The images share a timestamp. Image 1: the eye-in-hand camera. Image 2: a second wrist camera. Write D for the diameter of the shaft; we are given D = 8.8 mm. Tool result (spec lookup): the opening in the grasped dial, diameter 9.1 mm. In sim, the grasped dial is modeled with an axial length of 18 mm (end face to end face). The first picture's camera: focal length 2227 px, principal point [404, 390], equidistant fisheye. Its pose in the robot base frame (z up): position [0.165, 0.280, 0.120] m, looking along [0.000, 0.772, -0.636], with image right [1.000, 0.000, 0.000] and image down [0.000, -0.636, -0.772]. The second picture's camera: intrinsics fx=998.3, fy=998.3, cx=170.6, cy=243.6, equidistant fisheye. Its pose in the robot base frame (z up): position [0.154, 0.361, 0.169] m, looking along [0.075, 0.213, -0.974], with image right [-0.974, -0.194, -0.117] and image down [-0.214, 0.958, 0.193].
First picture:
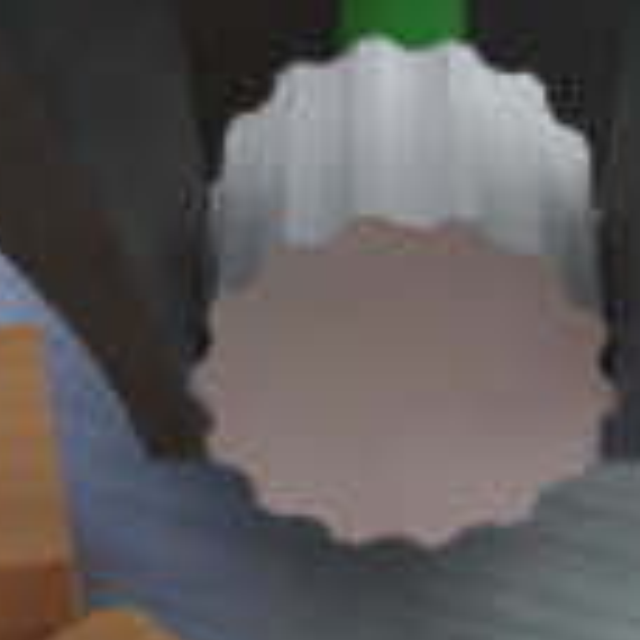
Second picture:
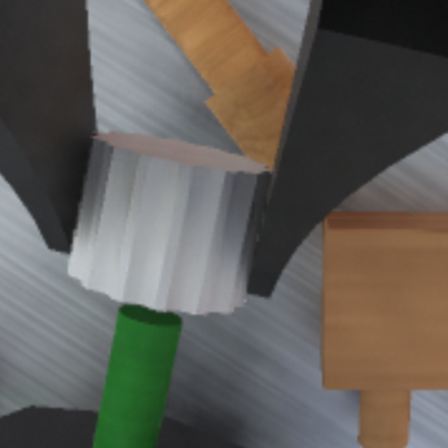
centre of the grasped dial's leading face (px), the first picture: [403, 203]
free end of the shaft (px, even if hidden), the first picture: [401, 165]
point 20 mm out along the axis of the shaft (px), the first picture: [401, 361]
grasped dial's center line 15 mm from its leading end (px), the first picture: [403, 353]
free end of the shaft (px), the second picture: [150, 314]
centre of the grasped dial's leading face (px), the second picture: [155, 284]
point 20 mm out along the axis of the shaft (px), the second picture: [179, 170]
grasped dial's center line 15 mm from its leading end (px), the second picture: [177, 175]
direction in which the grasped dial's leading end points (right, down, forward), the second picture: [-0.19, 0.96, 0.21]
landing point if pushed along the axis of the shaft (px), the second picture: [149, 314]
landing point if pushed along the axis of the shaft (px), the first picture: [403, 165]

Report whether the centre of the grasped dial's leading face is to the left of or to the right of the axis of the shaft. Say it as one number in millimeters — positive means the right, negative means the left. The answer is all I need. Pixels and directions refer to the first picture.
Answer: 0.1

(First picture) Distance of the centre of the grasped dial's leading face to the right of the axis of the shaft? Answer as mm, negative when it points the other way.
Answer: 0.1
